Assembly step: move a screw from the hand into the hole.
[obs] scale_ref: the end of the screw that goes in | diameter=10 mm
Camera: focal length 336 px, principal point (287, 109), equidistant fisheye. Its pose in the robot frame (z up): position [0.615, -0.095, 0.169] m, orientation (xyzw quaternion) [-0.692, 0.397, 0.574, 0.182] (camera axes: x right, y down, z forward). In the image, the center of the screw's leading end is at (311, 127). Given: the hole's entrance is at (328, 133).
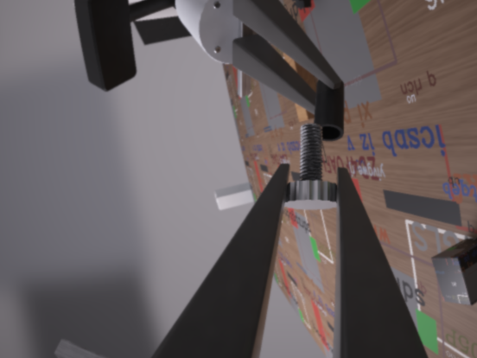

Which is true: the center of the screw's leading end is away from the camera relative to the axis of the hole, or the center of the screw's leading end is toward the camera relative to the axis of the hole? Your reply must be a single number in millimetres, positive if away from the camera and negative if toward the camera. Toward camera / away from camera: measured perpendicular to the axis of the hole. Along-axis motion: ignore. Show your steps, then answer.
Leading end at (311, 127), hole at (328, 133)
Gap along the axis ≈ 2.3 mm
Pushed straight in, it lands at (311, 122)
Its miss has a component of 9.1 px toward the camera
Scale that way ≈ 1.22 px/mm
Offset = 9.1 / 1.22 = 7.5 mm
So: -7.5

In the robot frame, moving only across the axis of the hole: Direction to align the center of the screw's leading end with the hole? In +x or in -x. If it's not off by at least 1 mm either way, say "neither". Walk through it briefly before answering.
Move right ≈ 8.0 mm, along [0.04, -0.45, -0.89]
Move away from the camera ≈ 7.5 mm, along [-0.98, 0.17, -0.13]
x: 8.0 × 0.04 + 7.5 × -0.98 = -7.0 mm
So: -x

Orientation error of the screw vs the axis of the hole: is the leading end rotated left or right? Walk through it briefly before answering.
Leading end at (311, 127)
30 mm back along its center line: (311, 192)
If it were straight, that would be at (305, 188)
The difference has a component of 5.4 px right
At about 2.44 px/mm, that's 5.4 / 2.44 = 2.2 mm
Its rear end leans asin(2.2 / 30) = 4° that way, so its leading end points left
So: Left

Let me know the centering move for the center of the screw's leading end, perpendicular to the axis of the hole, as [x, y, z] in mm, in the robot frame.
[-7.0, -2.3, -8.1]

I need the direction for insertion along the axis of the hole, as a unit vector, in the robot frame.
[0.21, 0.88, -0.43]

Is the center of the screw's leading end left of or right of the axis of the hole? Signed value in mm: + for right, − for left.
-8.0

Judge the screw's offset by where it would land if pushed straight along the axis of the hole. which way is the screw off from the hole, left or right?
left

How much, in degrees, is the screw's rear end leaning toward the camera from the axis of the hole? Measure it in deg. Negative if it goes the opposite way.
-11

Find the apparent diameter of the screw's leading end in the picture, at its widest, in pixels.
21

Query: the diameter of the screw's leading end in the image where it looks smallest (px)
8

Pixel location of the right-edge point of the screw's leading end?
(321, 127)

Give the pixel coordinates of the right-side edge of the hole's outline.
(340, 133)

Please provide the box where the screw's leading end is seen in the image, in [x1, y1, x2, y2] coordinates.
[300, 122, 321, 131]

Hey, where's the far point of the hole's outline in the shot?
(327, 139)

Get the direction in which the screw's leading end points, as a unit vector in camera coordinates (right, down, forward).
[0.03, -0.90, 0.44]

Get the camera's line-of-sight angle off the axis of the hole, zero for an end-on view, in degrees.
56

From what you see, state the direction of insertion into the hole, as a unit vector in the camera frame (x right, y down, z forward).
[0.11, -0.79, 0.60]
